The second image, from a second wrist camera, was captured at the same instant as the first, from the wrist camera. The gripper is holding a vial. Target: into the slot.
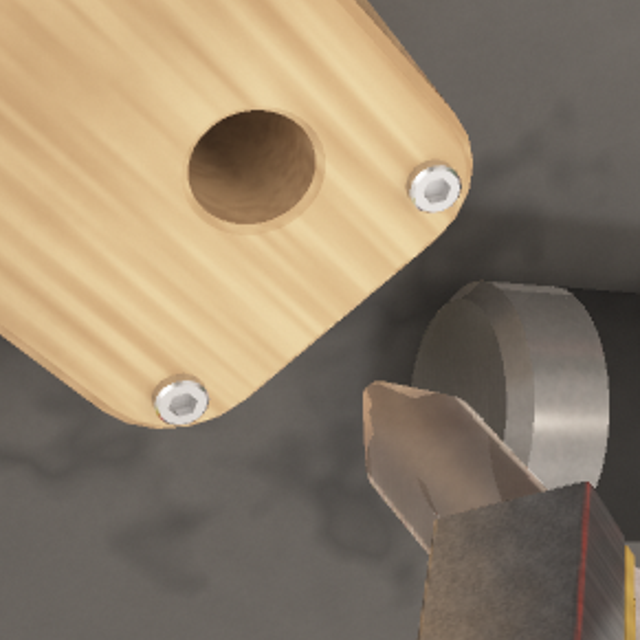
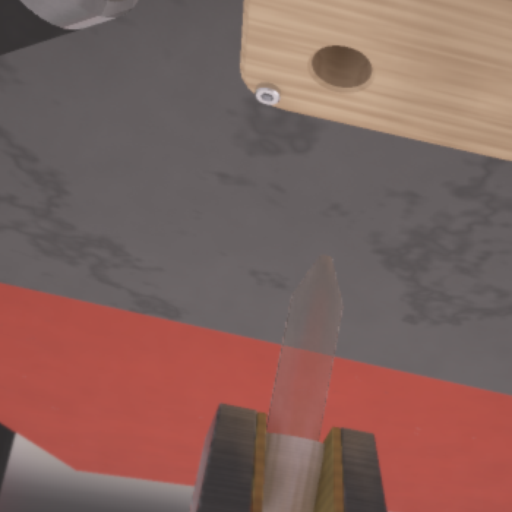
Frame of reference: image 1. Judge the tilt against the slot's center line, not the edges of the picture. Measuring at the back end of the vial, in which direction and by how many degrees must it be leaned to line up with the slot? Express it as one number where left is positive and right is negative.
+7°
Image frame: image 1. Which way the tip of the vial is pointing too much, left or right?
It points too much to the left.
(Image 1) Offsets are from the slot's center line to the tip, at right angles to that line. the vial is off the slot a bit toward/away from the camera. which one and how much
toward, 1.9 mm
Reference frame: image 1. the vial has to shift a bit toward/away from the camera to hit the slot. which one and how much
away, 1.9 mm
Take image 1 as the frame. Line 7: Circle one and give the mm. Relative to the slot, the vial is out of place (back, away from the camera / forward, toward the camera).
Forward, toward the camera, 1.9 mm
